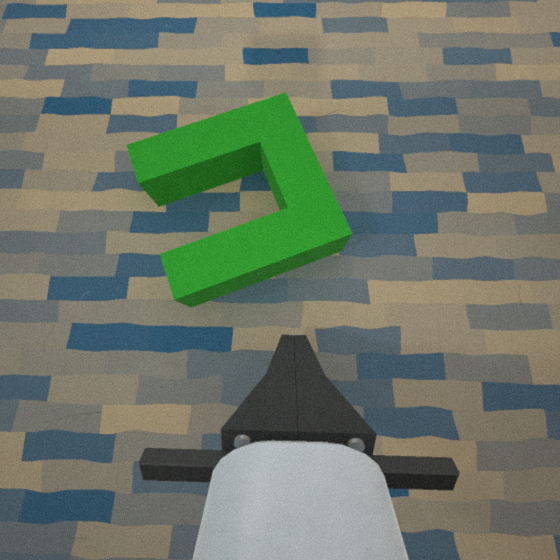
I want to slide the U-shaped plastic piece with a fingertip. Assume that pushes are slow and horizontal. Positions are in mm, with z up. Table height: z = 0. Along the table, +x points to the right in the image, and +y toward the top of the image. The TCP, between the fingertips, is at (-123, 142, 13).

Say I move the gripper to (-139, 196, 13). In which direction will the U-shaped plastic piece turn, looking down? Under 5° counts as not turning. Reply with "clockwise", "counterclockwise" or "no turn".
no turn
